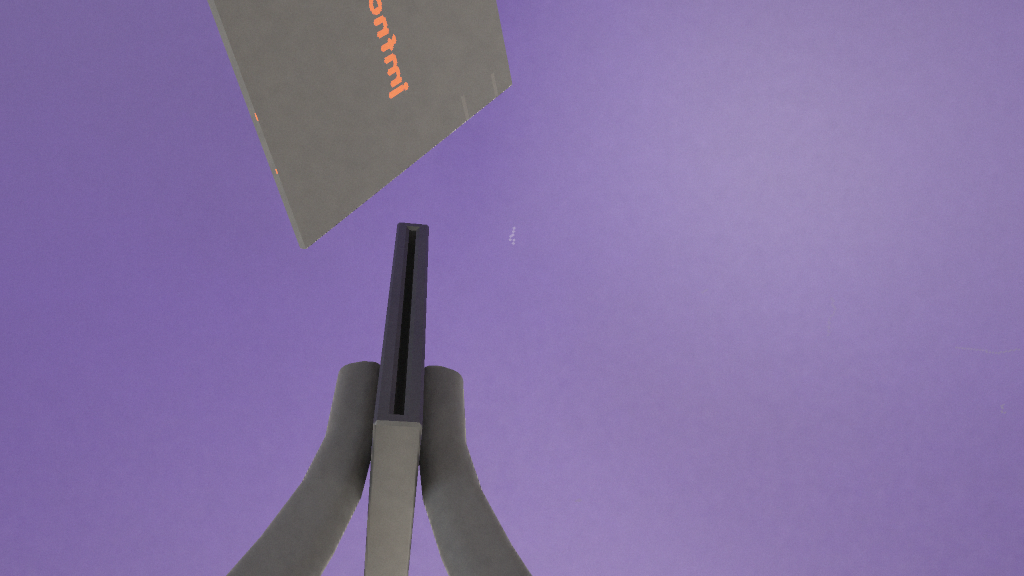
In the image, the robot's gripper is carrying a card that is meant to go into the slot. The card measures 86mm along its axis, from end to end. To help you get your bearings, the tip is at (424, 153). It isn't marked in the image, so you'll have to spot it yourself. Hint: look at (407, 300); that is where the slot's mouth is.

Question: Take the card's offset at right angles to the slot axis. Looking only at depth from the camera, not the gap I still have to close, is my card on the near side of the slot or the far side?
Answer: It's on the far side.
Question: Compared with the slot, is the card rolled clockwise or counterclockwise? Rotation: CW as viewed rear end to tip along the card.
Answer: clockwise
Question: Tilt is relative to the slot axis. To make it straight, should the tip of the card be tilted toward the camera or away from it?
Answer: The tip should be tilted 3° toward the camera.
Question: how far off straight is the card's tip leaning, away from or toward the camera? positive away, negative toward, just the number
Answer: +3°
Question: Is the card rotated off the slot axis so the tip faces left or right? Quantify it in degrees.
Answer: 18° right
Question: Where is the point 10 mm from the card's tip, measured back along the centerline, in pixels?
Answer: (406, 85)
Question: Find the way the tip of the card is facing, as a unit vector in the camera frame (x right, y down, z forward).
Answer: [0.18, 0.84, 0.51]
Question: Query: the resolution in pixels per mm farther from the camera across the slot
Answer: 3.3
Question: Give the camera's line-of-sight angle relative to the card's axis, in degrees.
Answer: 70
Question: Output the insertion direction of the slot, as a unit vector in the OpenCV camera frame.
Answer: [-0.13, 0.88, 0.45]
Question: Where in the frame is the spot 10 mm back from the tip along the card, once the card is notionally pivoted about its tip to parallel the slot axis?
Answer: (430, 82)
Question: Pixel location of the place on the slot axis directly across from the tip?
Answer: (417, 166)
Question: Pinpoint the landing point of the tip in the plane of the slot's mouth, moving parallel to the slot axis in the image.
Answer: (413, 283)
